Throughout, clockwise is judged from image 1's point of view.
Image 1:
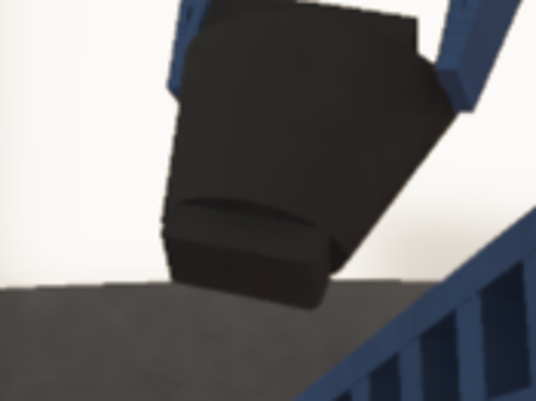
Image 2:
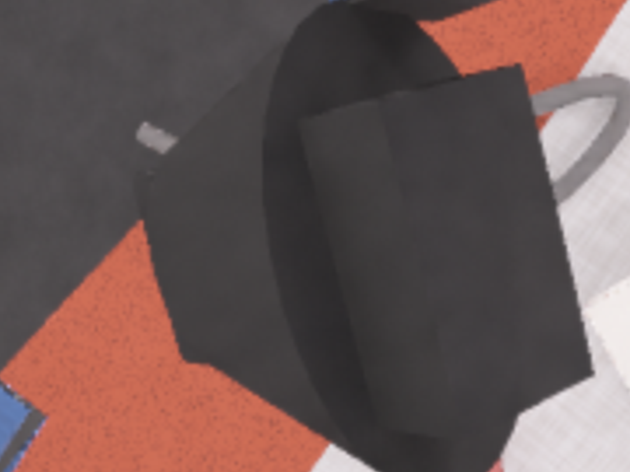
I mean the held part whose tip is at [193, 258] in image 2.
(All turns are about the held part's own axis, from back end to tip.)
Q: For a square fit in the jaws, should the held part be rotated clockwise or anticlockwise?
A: anticlockwise
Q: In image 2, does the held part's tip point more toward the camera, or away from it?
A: away
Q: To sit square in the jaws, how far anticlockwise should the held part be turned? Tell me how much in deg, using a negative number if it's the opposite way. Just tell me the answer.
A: +17
